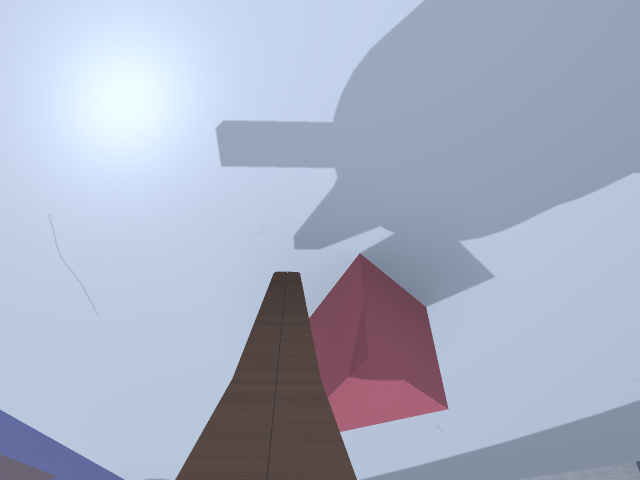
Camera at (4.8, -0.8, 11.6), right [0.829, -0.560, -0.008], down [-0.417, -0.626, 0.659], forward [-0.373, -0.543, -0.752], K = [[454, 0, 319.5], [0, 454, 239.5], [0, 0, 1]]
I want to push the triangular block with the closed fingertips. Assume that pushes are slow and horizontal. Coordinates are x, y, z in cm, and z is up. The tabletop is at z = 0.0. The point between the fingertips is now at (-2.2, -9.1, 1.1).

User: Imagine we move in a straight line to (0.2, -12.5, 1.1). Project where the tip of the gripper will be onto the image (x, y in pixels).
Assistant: (399, 306)

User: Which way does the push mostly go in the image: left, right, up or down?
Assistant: right

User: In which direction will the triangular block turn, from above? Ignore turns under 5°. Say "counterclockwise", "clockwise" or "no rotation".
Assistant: clockwise
